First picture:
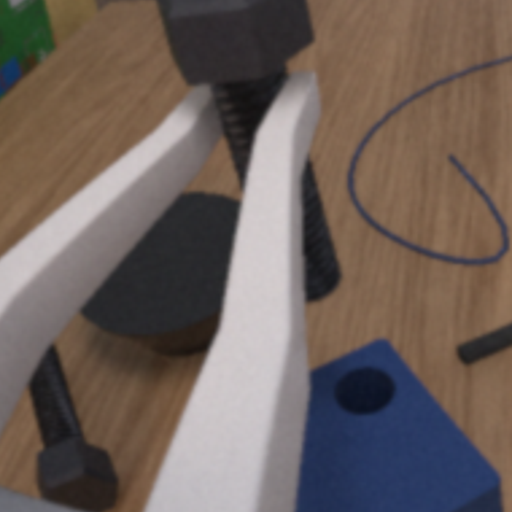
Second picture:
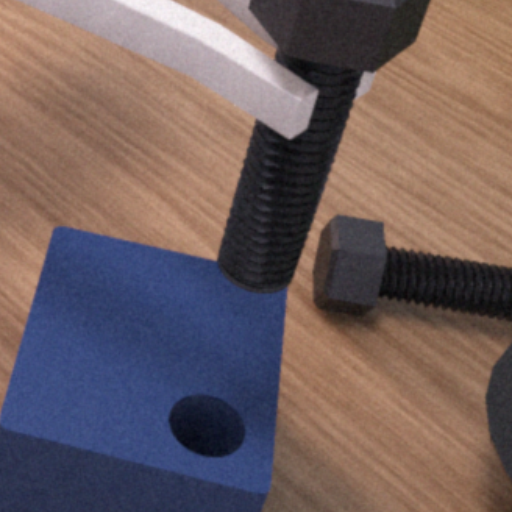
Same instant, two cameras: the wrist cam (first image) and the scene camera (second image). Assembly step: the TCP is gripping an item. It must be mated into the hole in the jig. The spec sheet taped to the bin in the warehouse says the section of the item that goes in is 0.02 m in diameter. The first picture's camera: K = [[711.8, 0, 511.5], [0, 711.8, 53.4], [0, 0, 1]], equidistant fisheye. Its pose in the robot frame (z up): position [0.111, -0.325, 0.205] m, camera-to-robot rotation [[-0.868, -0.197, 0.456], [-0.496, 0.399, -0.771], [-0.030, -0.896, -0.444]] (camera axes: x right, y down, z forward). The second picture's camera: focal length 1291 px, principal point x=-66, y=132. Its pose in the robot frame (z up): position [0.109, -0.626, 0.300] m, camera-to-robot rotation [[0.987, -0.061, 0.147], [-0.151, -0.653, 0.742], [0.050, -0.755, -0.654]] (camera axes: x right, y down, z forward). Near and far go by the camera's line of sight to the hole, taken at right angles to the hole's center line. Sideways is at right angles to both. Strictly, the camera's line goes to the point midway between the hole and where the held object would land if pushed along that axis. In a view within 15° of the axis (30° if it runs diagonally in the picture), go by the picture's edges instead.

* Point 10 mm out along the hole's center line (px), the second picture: x=213, y=403
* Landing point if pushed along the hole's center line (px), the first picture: x=345, y=398
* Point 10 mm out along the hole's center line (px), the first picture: x=359, y=372
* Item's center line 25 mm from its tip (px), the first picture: x=288, y=214
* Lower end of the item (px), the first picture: x=310, y=281
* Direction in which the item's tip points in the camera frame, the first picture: [0.07, 0.89, 0.46]
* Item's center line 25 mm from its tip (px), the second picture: x=277, y=194
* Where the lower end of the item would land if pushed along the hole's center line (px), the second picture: x=211, y=405
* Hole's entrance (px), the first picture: x=364, y=390
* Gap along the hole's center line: 5.69 cm
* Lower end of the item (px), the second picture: x=254, y=267
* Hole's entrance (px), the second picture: x=207, y=425
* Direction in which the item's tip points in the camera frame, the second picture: [-0.07, 0.78, 0.63]
